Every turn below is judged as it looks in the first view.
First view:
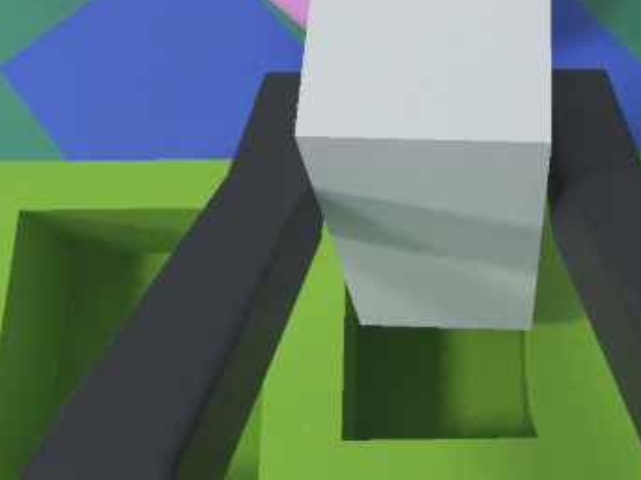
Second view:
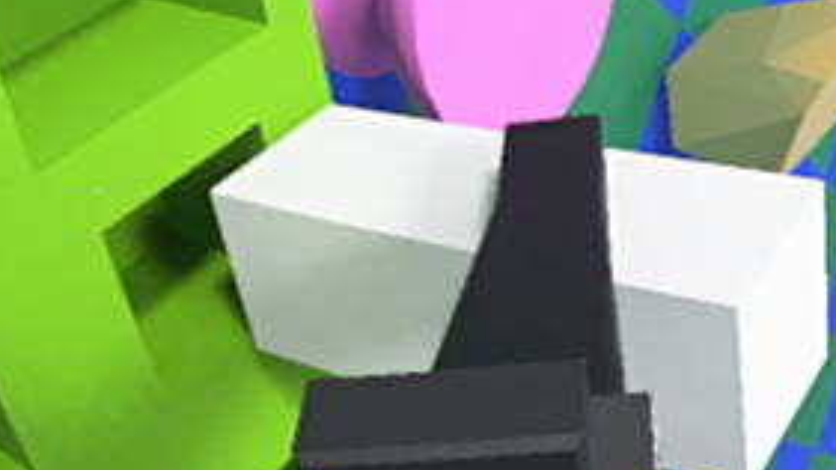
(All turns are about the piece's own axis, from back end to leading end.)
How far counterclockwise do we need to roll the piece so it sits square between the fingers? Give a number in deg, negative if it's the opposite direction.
3
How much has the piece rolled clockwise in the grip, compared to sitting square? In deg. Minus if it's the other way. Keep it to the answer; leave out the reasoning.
3
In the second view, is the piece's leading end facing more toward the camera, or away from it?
away
